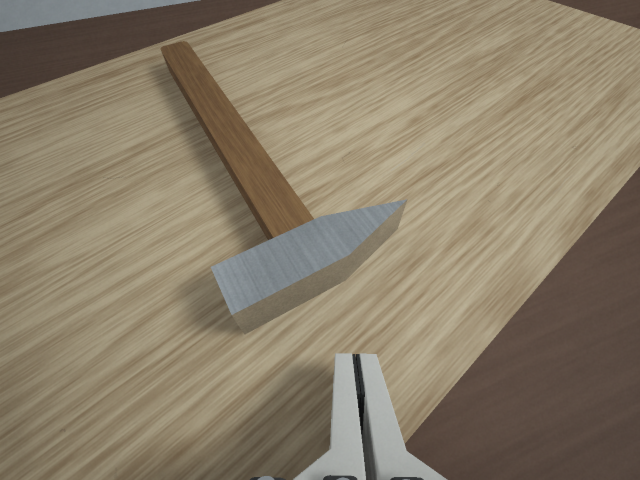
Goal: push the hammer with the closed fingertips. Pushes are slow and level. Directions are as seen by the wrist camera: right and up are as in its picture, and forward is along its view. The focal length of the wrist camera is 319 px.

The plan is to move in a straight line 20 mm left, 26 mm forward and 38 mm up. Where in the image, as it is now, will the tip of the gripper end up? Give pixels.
(300, 258)

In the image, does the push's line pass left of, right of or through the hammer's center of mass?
Through it

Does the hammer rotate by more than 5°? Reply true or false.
false
